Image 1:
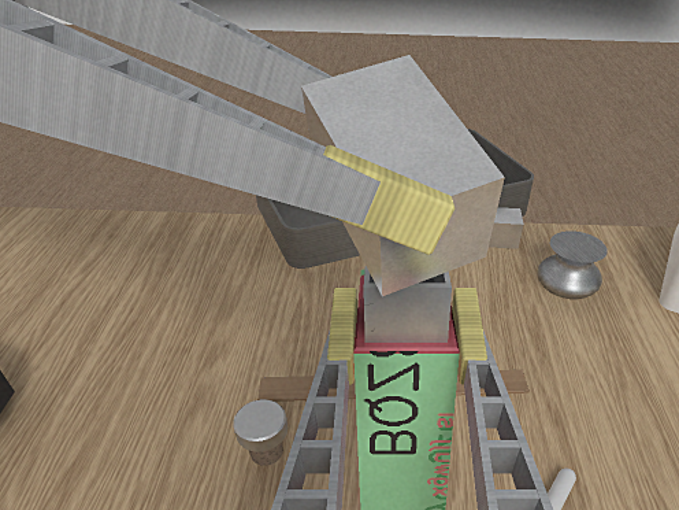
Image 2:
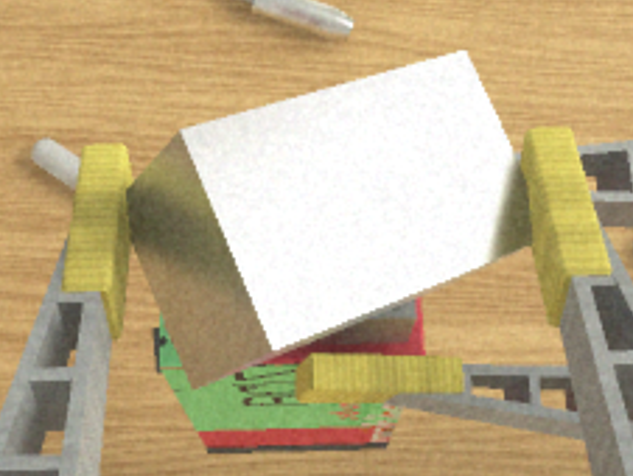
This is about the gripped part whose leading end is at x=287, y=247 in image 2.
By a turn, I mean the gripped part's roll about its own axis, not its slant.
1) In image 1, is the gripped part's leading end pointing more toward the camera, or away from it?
Away
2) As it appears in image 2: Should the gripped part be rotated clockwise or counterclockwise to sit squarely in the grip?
Clockwise
